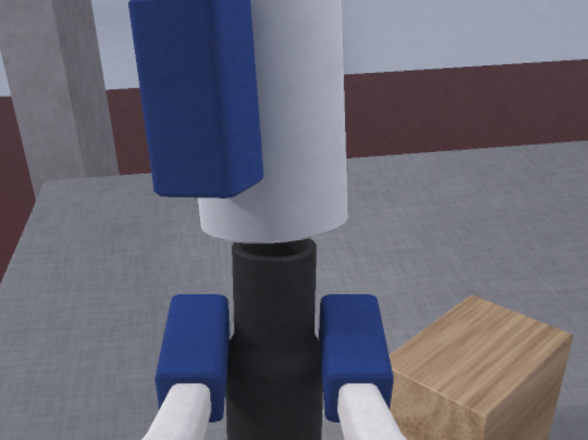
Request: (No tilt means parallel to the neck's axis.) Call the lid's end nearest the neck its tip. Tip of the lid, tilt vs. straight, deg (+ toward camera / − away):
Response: 3°
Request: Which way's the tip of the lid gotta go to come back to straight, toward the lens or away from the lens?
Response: Away
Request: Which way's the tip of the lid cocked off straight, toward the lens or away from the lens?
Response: Toward
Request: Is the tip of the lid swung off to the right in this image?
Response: Yes.
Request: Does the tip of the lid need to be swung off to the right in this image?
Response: No.
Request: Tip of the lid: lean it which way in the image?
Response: Left
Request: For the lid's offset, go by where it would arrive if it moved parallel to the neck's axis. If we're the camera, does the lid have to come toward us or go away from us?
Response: away from us
